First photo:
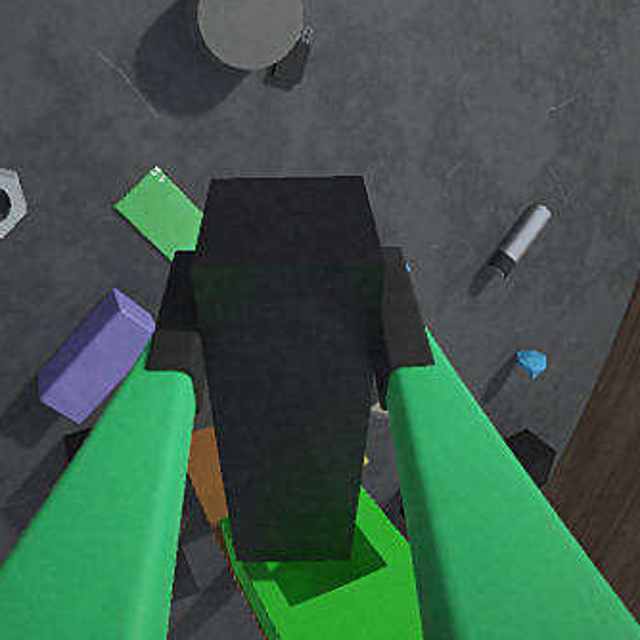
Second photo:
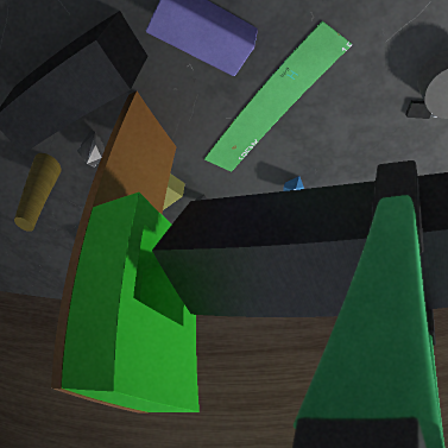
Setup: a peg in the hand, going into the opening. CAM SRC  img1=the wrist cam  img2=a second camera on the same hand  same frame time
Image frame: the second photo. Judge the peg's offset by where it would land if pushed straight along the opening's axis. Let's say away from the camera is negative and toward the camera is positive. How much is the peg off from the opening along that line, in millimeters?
+3 mm
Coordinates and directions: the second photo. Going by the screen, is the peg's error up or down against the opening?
The error is up on the screen.
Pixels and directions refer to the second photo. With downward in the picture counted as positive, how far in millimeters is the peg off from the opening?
-6 mm
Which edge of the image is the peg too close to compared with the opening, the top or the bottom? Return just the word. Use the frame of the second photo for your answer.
top
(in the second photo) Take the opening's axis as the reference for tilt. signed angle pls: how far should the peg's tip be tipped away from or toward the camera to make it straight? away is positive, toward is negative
-6°
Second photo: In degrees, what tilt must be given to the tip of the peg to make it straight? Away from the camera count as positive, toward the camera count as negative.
-6°
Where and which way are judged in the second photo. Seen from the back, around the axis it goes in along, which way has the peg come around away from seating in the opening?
Clockwise
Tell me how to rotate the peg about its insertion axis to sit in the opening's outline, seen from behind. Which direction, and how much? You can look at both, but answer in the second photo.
Counterclockwise, 23 degrees
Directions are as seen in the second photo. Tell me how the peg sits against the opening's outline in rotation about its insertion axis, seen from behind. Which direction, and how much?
Clockwise, 23 degrees
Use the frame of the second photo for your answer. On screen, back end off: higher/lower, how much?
Lower, 9°
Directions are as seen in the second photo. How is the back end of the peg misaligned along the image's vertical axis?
Tilted down
